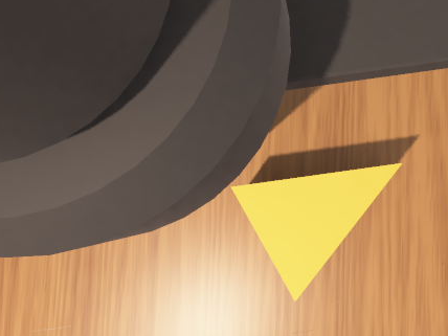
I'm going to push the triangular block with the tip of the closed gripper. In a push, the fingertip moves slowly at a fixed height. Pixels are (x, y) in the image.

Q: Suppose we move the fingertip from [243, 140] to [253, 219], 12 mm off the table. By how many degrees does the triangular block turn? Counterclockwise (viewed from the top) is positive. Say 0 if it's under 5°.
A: 25
